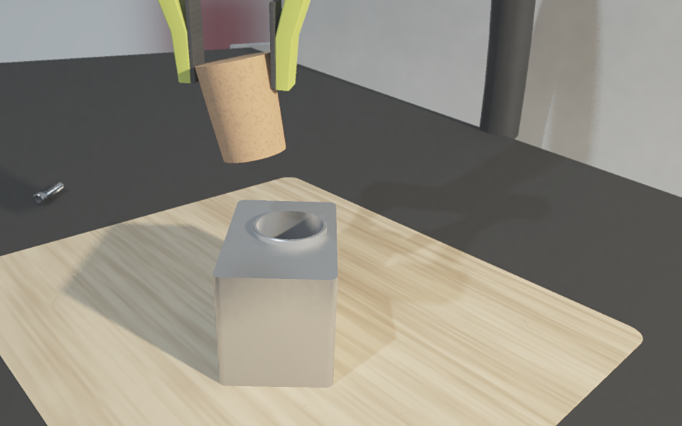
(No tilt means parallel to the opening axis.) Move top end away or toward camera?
toward
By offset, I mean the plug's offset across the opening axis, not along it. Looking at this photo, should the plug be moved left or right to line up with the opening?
It should be moved right.
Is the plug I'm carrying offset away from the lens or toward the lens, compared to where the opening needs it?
It's offset away from the lens.
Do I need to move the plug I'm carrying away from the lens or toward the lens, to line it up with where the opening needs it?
I need to move it toward the lens.
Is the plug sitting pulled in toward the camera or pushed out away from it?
Pushed out away from the camera, 4.8 mm.
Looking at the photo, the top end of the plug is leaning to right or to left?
left
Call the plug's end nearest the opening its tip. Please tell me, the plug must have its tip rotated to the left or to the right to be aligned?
To the left.
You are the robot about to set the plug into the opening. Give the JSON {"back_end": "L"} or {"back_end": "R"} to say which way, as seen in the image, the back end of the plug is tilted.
{"back_end": "L"}
